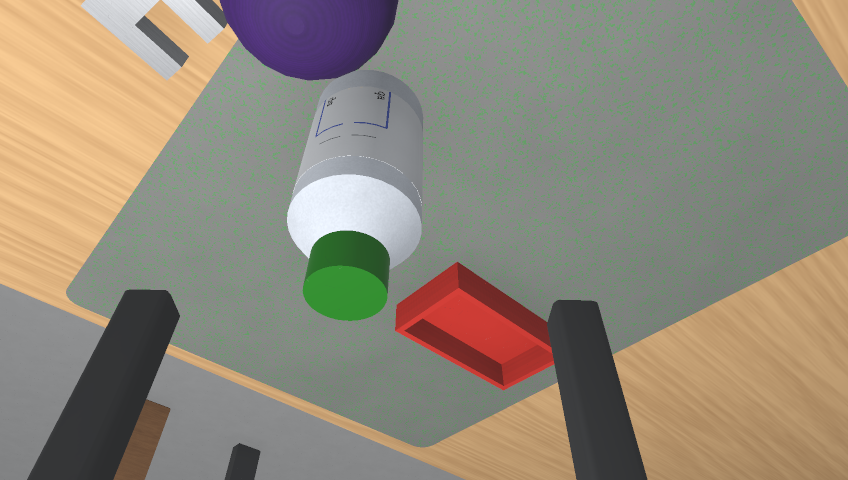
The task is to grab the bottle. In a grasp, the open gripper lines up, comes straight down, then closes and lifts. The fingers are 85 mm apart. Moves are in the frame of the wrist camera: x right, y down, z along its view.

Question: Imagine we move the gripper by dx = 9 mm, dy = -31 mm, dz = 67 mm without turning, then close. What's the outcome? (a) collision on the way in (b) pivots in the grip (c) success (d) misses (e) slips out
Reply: e
